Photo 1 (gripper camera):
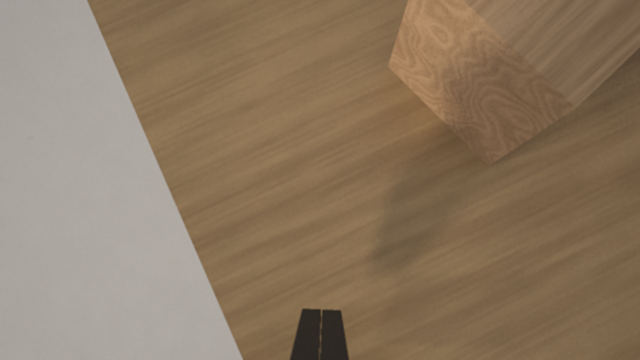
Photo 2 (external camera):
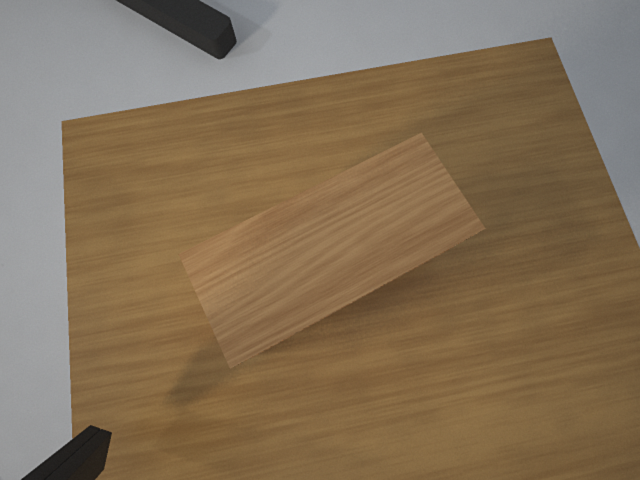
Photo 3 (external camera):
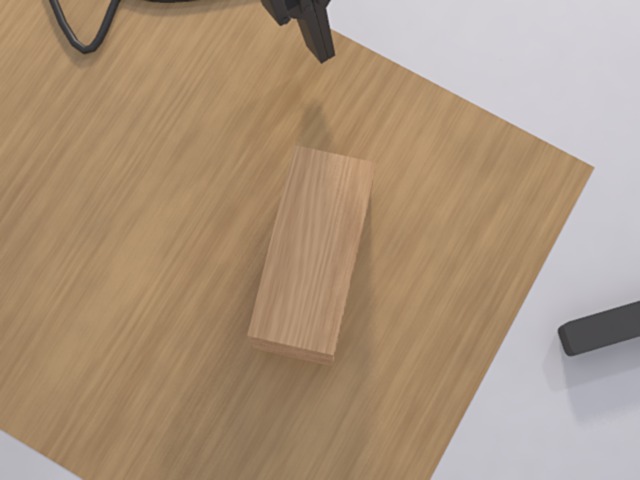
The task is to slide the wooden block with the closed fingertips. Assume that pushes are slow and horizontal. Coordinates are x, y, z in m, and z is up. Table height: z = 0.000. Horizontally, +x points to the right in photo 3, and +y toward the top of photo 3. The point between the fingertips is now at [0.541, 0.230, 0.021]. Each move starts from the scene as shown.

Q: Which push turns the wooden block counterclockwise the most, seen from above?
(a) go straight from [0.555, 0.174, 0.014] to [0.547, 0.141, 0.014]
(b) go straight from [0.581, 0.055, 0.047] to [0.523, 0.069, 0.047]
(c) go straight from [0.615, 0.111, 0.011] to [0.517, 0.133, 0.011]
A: (c)

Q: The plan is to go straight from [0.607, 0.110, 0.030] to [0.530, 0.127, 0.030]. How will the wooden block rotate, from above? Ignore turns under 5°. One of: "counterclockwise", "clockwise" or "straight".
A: counterclockwise
